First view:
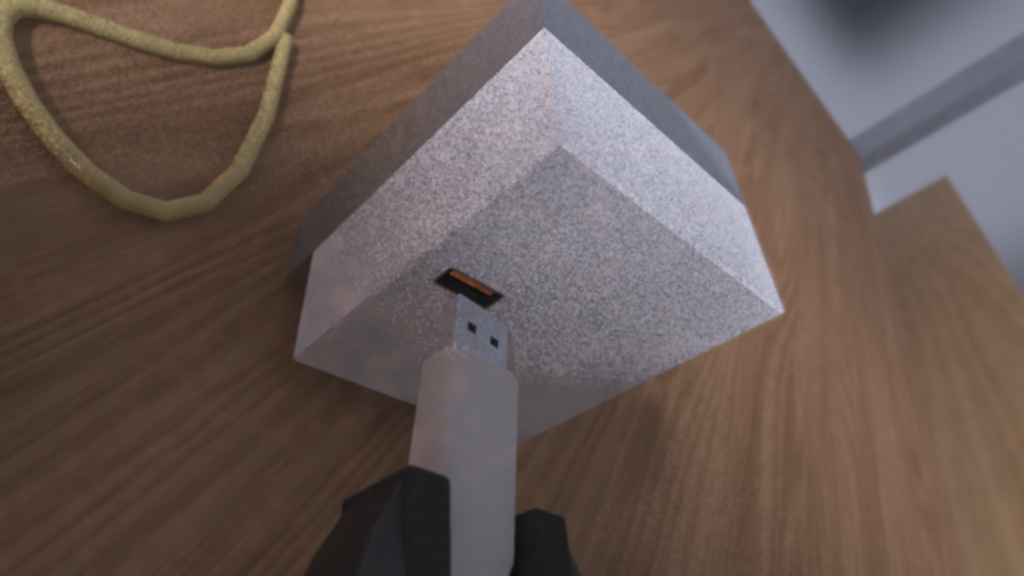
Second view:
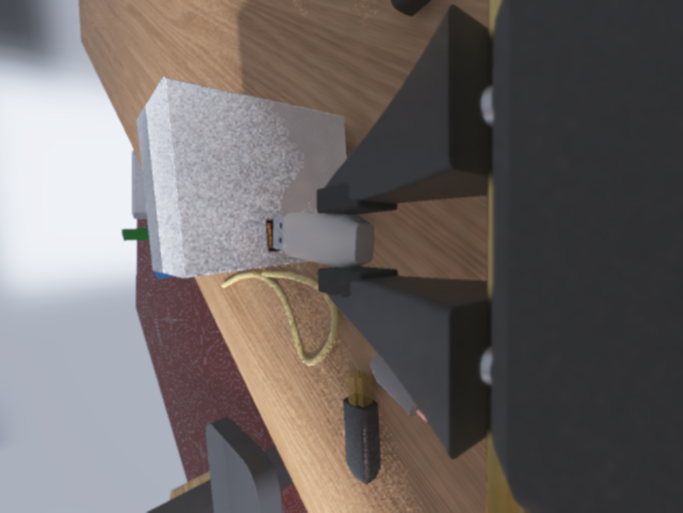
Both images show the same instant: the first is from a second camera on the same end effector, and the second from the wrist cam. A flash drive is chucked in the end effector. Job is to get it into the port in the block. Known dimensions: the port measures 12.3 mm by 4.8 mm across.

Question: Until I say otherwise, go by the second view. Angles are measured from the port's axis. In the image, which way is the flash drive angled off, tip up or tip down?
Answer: Tip up
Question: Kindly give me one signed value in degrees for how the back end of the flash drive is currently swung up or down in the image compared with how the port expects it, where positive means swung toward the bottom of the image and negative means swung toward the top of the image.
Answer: +6°
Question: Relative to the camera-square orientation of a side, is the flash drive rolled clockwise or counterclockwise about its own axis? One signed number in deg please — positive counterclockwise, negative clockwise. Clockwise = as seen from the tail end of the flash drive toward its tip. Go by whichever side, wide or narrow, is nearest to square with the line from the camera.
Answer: 6
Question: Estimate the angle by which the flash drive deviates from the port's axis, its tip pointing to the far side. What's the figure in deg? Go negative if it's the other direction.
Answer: 0
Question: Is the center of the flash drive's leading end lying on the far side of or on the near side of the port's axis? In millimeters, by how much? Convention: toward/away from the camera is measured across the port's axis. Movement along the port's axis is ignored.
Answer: Near side, 0.4 mm
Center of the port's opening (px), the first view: [469, 288]
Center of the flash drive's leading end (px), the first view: [476, 314]
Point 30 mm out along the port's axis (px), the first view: [469, 443]
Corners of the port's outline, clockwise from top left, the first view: [433, 281], [451, 268], [502, 296], [485, 307]
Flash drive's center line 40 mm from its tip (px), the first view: [457, 542]
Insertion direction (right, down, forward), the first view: [-0.04, -0.78, 0.62]
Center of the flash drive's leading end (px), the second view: [278, 232]
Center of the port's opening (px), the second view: [272, 235]
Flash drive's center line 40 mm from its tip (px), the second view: [346, 241]
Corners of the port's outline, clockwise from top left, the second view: [266, 220], [276, 219], [279, 250], [268, 251]
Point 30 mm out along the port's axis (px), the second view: [317, 233]
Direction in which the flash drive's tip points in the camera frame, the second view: [-0.65, -0.12, 0.75]
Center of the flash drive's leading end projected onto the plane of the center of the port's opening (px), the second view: [271, 232]
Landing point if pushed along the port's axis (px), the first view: [475, 290]
